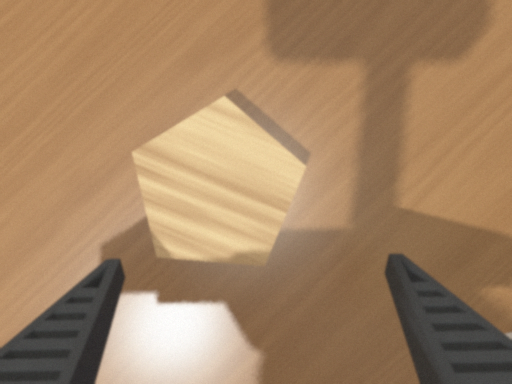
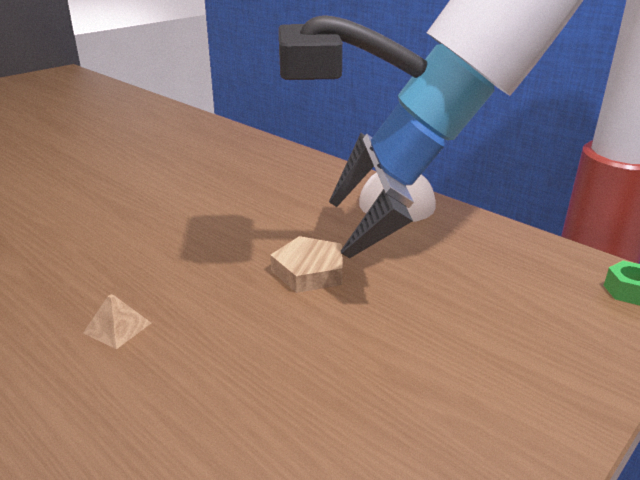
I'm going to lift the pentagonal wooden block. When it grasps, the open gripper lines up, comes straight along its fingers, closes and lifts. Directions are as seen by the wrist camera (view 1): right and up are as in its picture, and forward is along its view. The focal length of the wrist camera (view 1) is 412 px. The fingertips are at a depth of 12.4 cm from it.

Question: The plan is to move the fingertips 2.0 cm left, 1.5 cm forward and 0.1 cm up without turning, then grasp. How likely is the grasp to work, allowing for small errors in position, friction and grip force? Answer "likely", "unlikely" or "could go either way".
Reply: unlikely

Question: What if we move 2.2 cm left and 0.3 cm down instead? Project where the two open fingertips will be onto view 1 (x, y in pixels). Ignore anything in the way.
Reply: (50, 278) and (314, 274)

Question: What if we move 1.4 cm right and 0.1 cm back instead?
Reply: (169, 268) and (435, 263)
